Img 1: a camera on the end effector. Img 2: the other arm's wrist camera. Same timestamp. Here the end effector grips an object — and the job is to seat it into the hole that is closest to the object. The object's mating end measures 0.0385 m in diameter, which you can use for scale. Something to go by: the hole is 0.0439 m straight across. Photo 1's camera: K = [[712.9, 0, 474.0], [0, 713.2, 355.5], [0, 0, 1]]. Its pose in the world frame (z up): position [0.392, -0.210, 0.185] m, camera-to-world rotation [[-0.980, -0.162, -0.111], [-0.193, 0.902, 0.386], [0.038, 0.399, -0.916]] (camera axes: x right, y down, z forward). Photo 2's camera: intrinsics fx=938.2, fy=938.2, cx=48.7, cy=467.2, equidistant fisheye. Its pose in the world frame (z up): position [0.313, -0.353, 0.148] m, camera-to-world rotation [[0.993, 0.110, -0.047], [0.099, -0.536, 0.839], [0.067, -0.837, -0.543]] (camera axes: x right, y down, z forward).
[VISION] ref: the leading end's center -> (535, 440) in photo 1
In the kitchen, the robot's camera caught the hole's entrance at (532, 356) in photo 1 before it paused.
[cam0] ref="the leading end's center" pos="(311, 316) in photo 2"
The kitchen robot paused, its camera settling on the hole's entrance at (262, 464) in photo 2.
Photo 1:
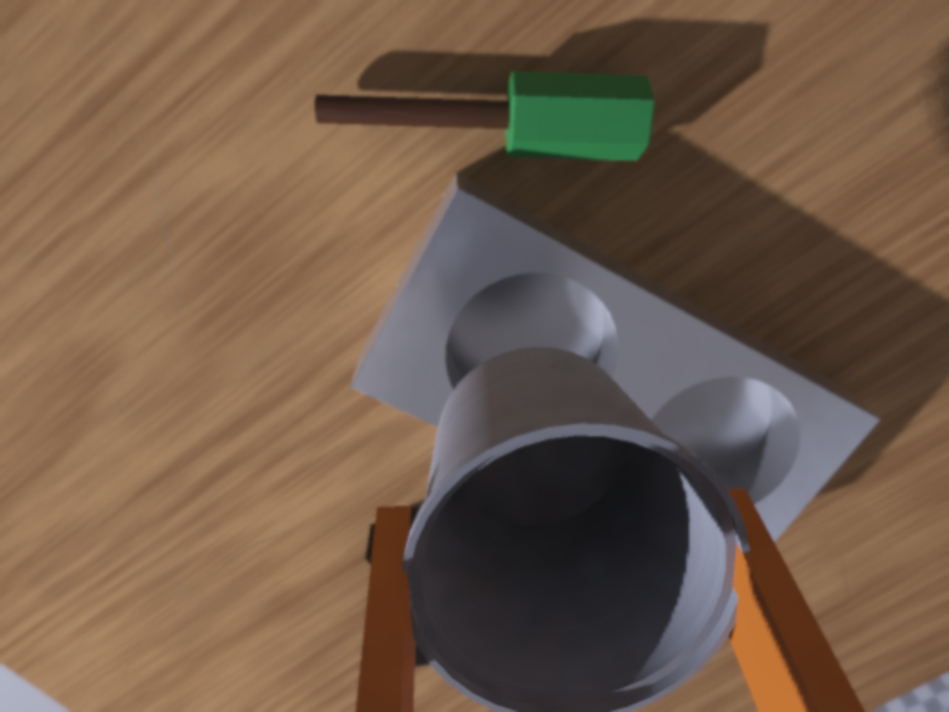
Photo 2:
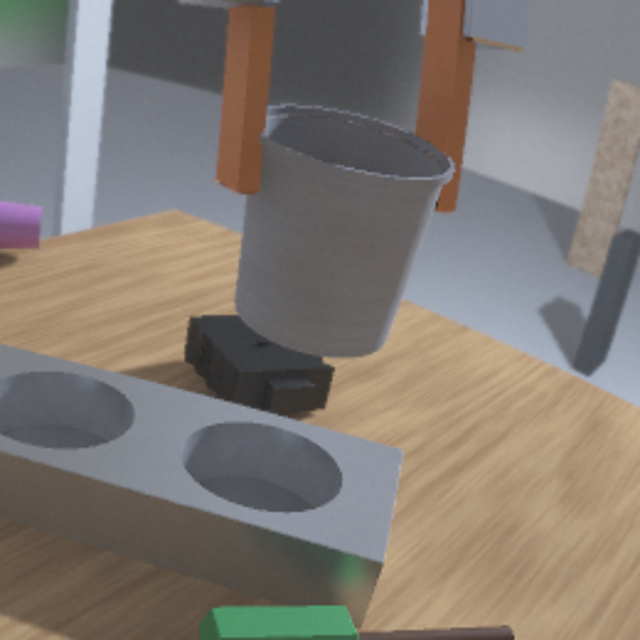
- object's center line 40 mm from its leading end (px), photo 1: (569, 559)
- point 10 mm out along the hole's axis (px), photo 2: (269, 431)
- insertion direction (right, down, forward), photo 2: [-0.07, 0.84, 0.54]
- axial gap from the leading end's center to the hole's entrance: 43.4 mm
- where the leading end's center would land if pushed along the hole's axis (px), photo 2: (278, 466)
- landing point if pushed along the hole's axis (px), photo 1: (515, 352)
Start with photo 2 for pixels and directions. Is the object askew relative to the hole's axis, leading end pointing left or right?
left
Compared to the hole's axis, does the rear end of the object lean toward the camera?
yes
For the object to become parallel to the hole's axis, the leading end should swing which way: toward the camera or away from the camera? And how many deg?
toward, 5°
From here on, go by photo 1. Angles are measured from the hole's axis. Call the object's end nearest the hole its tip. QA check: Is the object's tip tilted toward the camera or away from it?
The tip is tilted 5° away from the camera.
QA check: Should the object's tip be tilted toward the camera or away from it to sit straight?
The tip should be tilted 5° toward the camera.
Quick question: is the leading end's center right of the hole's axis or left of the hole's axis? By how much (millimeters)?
left, 3.9 mm
